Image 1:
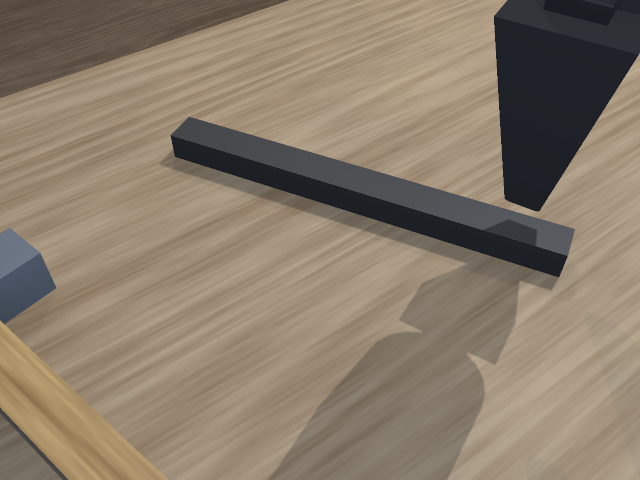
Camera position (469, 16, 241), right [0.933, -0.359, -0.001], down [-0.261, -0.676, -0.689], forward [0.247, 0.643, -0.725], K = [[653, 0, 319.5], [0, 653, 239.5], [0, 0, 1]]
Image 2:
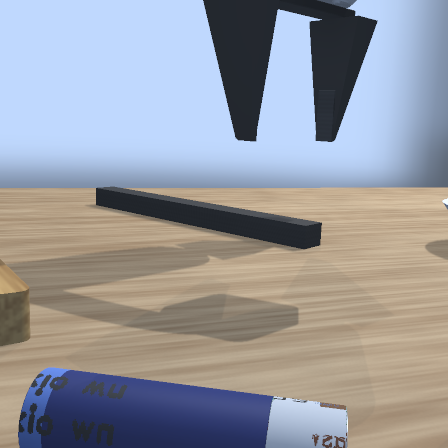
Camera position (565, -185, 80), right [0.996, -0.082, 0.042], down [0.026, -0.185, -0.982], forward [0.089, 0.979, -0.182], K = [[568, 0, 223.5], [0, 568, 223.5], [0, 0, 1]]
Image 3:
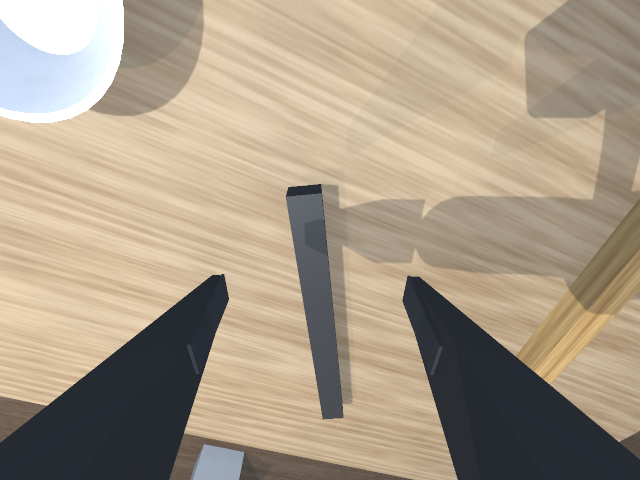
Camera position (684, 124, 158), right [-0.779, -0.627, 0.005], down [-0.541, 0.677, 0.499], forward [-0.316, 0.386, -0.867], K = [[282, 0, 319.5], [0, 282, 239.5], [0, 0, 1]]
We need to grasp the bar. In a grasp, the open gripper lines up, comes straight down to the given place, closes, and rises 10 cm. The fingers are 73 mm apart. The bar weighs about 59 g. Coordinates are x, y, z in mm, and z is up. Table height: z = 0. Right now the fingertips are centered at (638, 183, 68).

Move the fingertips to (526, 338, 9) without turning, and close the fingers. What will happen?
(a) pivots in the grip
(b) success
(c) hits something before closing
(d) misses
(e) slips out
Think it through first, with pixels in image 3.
Open fingertips: (268, 407) and (346, 407)
Their height above the table: 9 mm
Way in: clear.
The fingers overlap it by 7 mm from their tips.
Width at the pads: 18 mm
Once gripped, the pads press on it head-on.
Weight: about 59 g
Center of mass: (322, 328), 104 mm horizontally from the middle of where it's gripped
The pads can hold that.
Answer: b

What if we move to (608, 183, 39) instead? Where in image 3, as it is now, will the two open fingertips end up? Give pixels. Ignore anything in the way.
(291, 279) and (428, 280)

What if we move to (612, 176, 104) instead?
(279, 386) and (507, 386)
